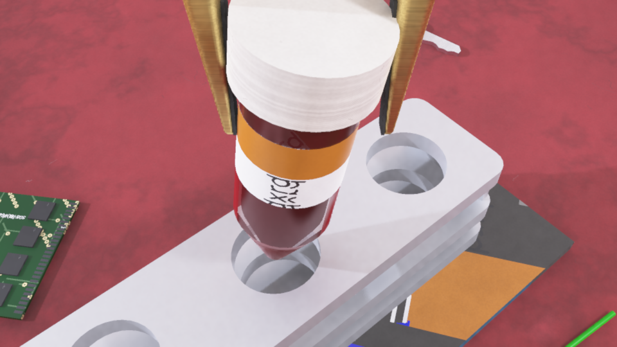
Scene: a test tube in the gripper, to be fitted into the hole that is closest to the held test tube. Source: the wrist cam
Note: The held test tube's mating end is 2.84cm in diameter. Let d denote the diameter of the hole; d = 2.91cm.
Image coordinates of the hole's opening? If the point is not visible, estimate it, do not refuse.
[275, 252]

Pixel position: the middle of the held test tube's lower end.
[275, 250]

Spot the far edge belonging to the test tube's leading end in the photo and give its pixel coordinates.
[274, 240]

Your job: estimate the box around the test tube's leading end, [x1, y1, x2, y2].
[264, 240, 286, 259]

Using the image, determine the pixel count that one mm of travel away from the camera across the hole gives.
2.7

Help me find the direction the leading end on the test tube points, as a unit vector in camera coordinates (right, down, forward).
[-0.13, 0.61, 0.78]

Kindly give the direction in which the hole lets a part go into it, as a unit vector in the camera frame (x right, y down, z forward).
[0.04, 0.62, 0.78]

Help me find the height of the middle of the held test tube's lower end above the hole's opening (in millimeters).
1.6

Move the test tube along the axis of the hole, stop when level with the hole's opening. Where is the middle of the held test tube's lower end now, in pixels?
[275, 252]

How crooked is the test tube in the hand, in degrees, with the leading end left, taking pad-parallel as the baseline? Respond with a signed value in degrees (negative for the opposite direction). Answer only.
8

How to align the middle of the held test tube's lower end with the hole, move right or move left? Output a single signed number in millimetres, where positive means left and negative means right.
0.0

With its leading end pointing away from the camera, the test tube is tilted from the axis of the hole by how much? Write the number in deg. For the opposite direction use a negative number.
2

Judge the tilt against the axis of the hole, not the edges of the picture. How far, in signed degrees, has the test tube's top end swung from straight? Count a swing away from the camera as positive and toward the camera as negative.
-2°

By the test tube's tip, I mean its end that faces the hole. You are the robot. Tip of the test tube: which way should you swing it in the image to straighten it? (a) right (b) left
a

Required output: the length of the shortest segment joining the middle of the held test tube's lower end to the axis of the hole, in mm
0.0
